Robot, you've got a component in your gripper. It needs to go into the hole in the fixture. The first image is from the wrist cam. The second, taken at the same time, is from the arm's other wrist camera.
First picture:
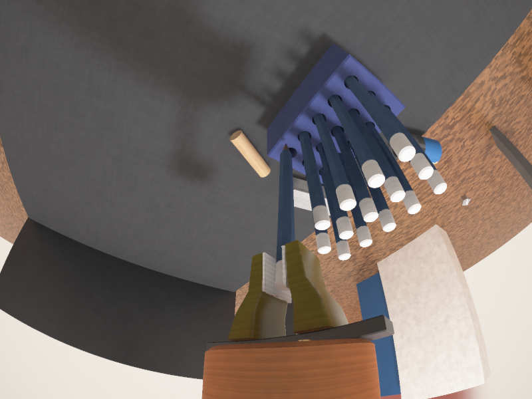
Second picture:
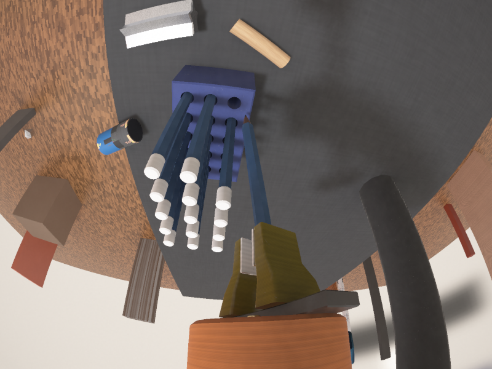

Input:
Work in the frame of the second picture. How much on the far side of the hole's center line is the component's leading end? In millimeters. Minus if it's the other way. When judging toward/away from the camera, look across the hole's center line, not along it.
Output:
9.7
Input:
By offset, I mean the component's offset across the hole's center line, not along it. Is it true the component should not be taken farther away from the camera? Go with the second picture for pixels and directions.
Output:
Yes
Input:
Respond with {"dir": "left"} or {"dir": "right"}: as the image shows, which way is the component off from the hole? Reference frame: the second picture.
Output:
{"dir": "right"}
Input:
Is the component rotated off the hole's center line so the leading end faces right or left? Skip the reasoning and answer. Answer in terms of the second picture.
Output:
left
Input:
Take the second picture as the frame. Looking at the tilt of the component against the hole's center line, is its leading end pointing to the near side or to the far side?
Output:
near side
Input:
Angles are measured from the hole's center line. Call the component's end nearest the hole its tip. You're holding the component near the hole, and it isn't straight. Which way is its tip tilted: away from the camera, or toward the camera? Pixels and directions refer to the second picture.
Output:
toward
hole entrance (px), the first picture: [290, 153]
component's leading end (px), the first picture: [285, 144]
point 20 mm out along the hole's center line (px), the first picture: [292, 166]
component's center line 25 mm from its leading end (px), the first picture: [286, 158]
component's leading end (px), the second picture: [245, 115]
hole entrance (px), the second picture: [234, 103]
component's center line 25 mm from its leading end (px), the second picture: [248, 131]
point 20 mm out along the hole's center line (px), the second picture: [233, 113]
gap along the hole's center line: 4.6 mm
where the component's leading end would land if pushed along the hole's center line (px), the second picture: [245, 112]
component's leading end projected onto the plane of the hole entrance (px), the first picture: [285, 141]
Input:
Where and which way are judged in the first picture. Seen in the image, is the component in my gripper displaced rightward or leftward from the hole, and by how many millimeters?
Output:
Leftward, 3.3 mm
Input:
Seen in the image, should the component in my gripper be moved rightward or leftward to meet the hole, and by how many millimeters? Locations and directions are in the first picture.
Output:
Rightward, 3.3 mm
